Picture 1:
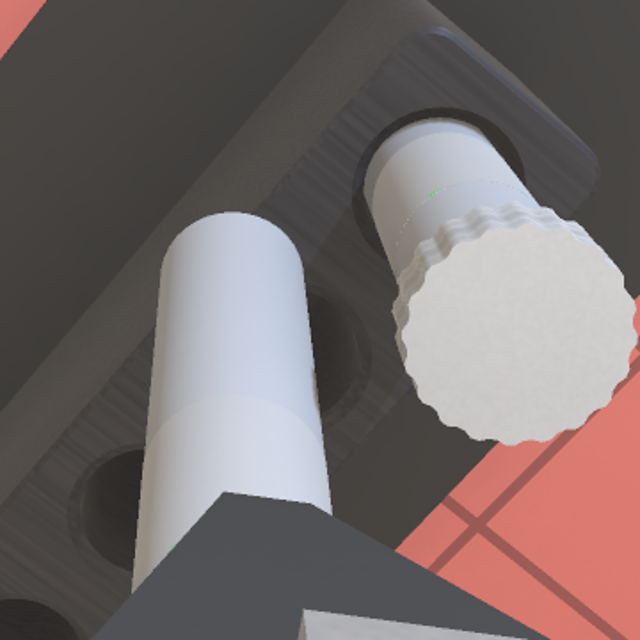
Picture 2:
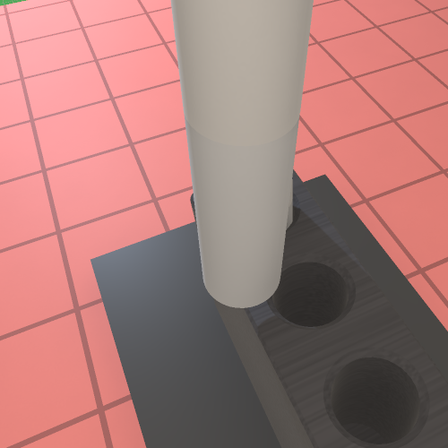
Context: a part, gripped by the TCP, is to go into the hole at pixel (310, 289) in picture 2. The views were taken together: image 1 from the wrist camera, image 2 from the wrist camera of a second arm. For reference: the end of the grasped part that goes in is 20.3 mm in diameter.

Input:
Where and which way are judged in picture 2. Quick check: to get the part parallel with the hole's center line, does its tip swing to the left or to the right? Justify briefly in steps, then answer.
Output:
Tip at (241, 275)
50 mm back along its center line: (242, 134)
If it were straight, that would be at (219, 124)
The difference has a component of 22.9 px to the right
At about 5.36 px/mm, that's 22.9 / 5.36 = 4.3 mm
Its rear end leans asin(4.3 / 50) = 5° that way, so its tip points to the left
So: Right
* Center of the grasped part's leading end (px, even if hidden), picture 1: (231, 276)
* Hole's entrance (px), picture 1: (288, 360)
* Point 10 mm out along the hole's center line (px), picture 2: (310, 268)
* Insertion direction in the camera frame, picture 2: [0.01, 0.64, 0.77]
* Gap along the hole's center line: 8.9 mm
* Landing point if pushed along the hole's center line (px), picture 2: (244, 293)
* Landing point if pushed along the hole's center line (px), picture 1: (230, 258)
